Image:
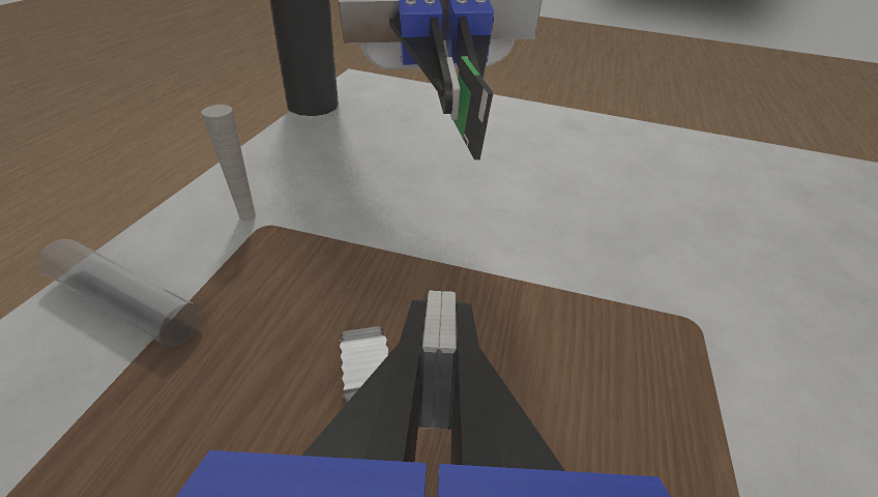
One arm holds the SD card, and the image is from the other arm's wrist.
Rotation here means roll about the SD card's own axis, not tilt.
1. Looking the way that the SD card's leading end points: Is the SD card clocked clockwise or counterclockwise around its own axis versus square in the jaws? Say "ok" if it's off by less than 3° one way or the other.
Counterclockwise
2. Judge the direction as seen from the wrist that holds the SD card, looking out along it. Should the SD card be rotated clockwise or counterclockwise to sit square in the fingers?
Clockwise
